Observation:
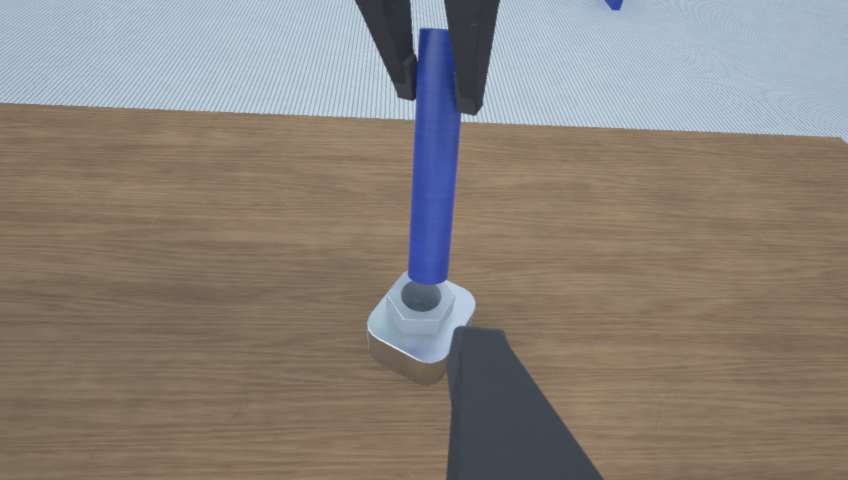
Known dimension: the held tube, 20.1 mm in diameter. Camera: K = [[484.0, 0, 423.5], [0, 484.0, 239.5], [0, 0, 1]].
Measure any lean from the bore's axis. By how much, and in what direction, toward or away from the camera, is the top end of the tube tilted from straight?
22° away from the camera
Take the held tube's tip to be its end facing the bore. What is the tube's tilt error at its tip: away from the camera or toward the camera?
The tip is off by 22° toward the camera.
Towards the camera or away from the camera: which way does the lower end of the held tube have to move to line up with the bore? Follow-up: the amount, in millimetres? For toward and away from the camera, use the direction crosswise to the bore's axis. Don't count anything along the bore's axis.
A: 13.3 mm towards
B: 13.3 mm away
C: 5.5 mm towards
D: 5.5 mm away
C
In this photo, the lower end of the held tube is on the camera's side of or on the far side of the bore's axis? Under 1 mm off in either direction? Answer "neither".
far side
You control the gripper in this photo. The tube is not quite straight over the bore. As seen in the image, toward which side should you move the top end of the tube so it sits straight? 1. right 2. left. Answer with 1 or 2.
1
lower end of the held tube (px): (427, 275)
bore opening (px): (421, 295)
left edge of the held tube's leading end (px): (407, 273)
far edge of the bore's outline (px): (422, 279)
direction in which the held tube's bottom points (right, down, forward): [-0.05, 0.91, 0.40]
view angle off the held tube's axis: 62°
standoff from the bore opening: 9.6 mm
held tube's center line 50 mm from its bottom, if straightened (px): (436, 199)
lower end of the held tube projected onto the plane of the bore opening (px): (426, 287)
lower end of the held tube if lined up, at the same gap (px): (422, 283)
